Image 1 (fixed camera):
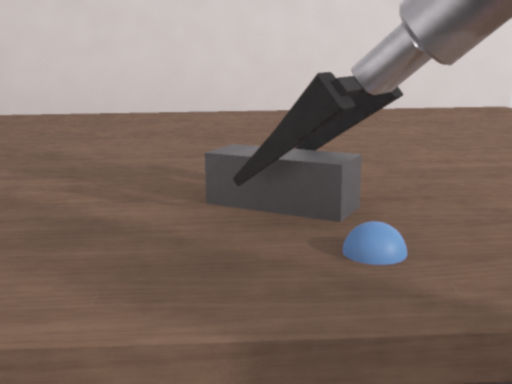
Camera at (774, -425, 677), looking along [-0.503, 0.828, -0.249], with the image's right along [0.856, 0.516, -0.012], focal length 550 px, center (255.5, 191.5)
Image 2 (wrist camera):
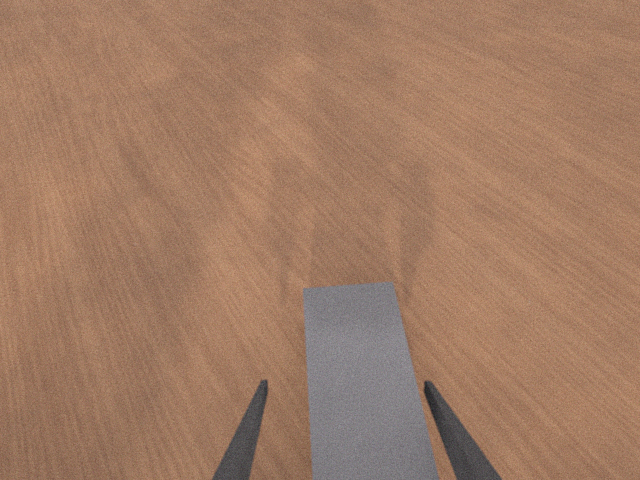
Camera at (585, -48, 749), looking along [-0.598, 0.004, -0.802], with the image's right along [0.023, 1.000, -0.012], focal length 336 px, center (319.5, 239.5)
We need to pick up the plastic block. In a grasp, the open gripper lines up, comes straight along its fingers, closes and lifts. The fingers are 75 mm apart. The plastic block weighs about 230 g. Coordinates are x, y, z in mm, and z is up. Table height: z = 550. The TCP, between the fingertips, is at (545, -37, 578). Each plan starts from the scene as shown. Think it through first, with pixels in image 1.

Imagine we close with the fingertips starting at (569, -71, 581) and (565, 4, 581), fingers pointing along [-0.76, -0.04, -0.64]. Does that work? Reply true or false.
Open fingertips: (266, 180) and (305, 163)
Their height above the table: 31 mm
Way in: clear.
The fingers overlap it by 26 mm from their tips.
Width at the pads: 47 mm
Once gripped, the pads press on it head-on.
Weight: about 230 g
Center of mass: (281, 179)
The pads can hold that.
Answer: true

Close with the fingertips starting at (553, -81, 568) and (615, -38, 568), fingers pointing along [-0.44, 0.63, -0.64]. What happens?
Open fingertips: (242, 197) and (339, 194)
Their height above the table: 18 mm
Way in: a finger hits the plastic block at (343, 181).
Answer: A finger hits the plastic block on the way in.
